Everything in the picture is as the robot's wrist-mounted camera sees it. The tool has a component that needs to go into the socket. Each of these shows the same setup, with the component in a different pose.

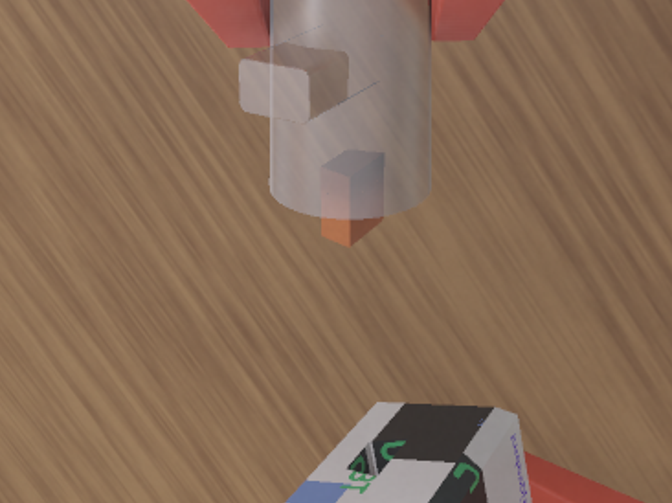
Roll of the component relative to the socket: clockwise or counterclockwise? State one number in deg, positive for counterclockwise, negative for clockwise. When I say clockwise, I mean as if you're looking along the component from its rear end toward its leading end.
-3
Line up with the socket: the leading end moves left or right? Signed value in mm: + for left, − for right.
+2
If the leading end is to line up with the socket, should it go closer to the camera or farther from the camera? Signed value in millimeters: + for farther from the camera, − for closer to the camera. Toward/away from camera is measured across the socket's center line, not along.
-4
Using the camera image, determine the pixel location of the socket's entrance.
[375, 456]
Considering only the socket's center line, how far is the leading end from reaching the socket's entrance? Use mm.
27 mm

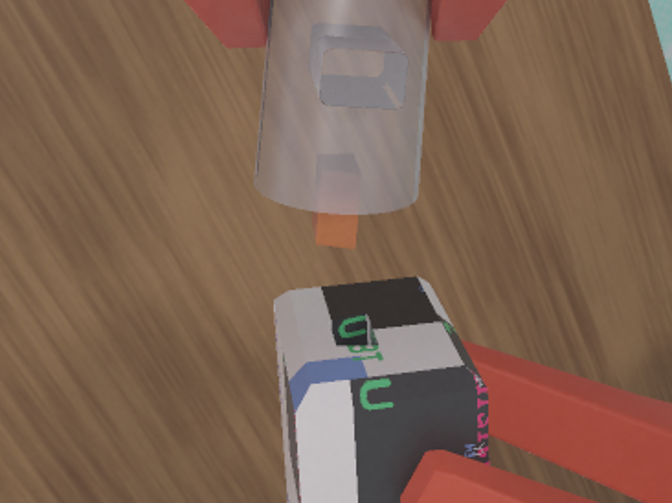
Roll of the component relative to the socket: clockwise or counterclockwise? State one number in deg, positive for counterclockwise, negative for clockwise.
-2
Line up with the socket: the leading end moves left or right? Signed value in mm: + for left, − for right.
-2
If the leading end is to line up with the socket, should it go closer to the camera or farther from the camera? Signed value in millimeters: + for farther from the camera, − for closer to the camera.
-2
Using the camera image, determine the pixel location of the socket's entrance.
[352, 330]
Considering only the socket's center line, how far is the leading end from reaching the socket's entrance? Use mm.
11 mm

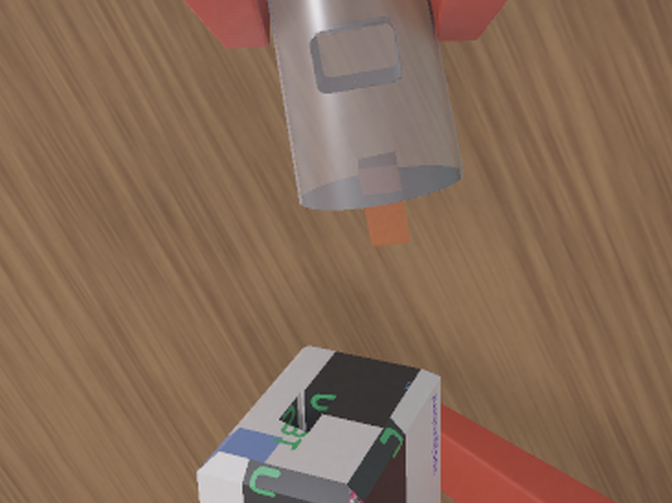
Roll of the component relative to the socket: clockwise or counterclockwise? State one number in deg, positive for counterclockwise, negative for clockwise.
+24
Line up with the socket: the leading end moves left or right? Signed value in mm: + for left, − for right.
+11
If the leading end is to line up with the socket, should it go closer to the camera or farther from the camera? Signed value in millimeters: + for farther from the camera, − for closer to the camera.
+5
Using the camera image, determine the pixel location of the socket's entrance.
[306, 409]
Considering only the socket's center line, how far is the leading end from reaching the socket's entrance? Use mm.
27 mm

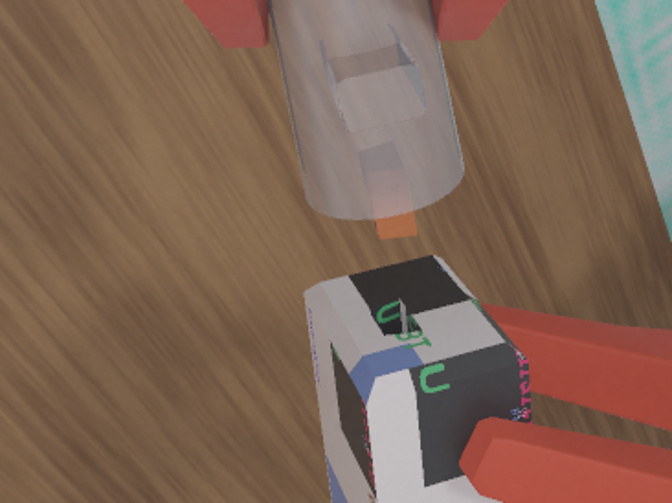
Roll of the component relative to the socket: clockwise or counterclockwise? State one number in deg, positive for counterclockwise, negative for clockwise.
-9
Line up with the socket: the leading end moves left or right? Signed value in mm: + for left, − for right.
+1
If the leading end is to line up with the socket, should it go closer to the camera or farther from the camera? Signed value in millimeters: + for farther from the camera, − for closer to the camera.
+4
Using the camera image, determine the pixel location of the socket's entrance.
[393, 318]
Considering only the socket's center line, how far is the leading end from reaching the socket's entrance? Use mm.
16 mm

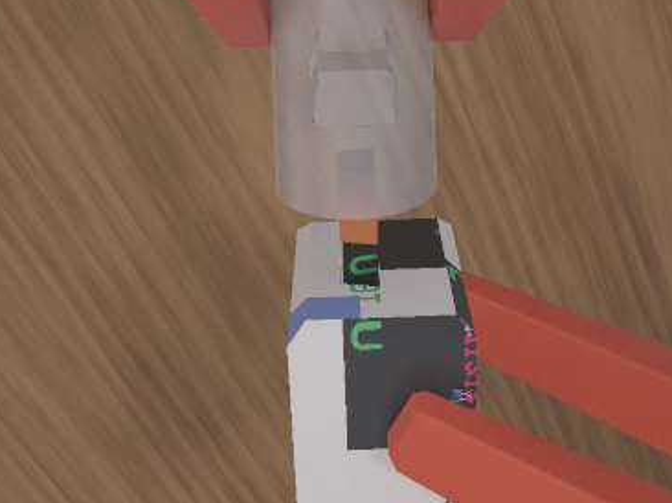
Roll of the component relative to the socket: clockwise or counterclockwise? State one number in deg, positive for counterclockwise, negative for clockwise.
0
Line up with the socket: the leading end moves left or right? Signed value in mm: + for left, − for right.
0
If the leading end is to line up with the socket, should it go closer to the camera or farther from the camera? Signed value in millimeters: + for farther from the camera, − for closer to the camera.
0
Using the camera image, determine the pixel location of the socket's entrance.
[359, 269]
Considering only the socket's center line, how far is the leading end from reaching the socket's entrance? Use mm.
5 mm

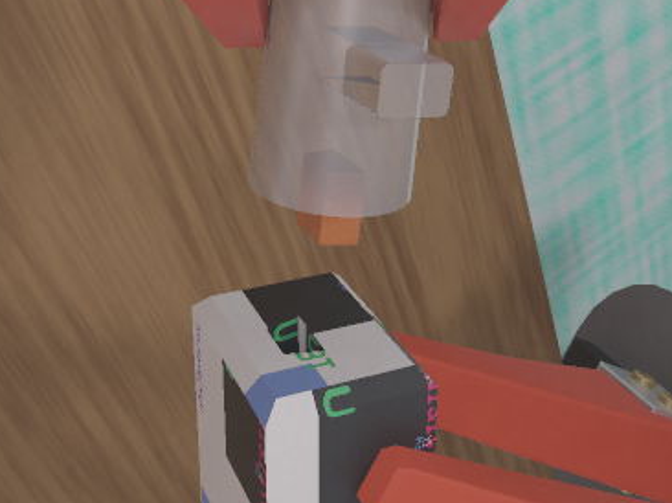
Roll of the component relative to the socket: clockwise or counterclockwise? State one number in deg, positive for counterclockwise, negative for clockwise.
+4
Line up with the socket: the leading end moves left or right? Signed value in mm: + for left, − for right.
+4
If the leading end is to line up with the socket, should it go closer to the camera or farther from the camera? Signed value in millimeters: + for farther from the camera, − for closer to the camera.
-2
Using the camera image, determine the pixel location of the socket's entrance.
[293, 336]
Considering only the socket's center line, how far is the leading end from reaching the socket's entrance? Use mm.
13 mm

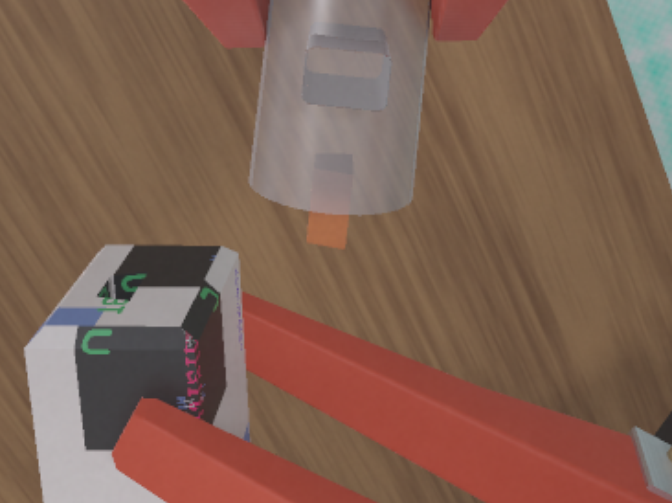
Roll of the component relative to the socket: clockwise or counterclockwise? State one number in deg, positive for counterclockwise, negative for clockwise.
+5
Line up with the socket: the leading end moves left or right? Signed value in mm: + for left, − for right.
+26
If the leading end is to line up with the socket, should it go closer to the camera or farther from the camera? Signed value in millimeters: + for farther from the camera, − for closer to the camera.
+18
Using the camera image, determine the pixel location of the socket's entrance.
[121, 285]
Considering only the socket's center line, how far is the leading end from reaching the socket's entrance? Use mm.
12 mm

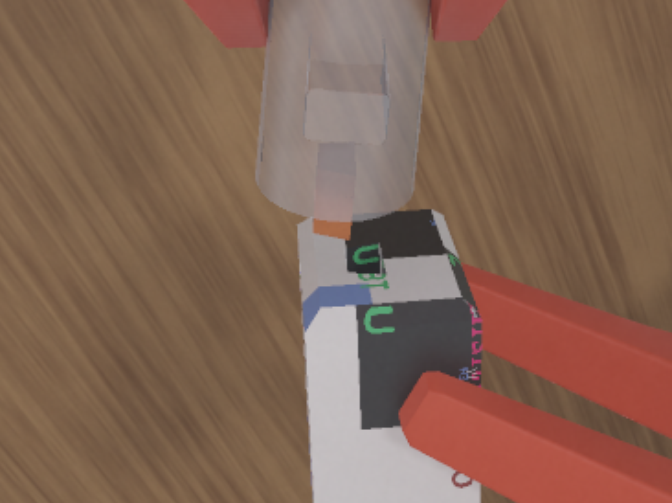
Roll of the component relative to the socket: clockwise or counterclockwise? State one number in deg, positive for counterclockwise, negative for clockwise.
-4
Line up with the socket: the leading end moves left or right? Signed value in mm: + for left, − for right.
-4
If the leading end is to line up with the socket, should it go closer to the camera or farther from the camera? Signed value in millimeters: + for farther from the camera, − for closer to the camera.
+4
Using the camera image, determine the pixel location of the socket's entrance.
[364, 259]
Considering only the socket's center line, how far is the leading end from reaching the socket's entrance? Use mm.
7 mm
